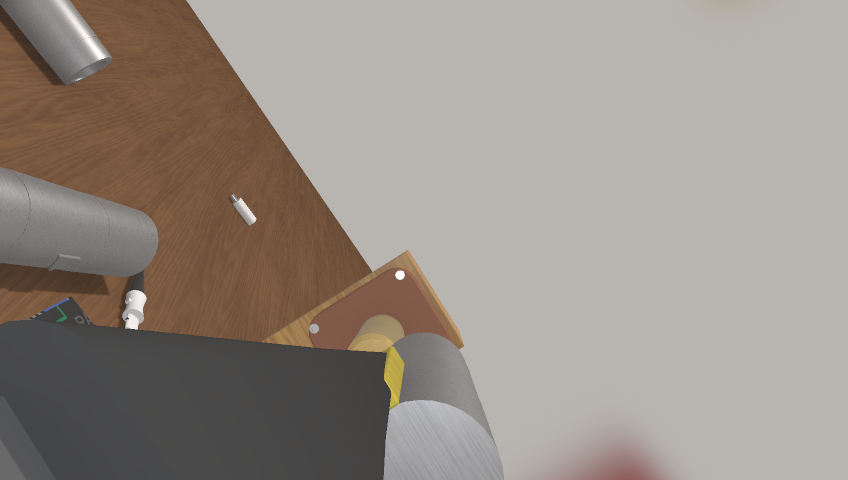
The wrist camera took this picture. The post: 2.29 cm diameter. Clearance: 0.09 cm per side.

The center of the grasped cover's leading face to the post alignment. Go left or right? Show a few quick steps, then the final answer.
Leading end at [423, 376], post at [372, 361]
Gap along the axis ≈ 24.2 mm
Pushed straight on, it lands at [423, 361]
Its miss has a component of 51.6 px right
Scale that way ≈ 2.42 px/mm
Offset = 51.6 / 2.42 = 21.3 mm
So: Left
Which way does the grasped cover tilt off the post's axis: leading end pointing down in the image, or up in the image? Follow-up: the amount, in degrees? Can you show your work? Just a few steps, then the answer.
Leading end at [423, 376]
50 mm back along its center line: [422, 418]
If it were straight, that would be at [423, 422]
The difference has a component of 3.9 px up in the image
At about 3.55 px/mm, that's 3.9 / 3.55 = 1.1 mm
Its rear end leans asin(1.1 / 50) = 1° that way, so its leading end points down in the image
So: Down, 1 degree
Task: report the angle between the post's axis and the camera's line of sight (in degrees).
14 degrees
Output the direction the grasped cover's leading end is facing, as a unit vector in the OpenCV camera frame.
[0.00, 0.01, 1.00]
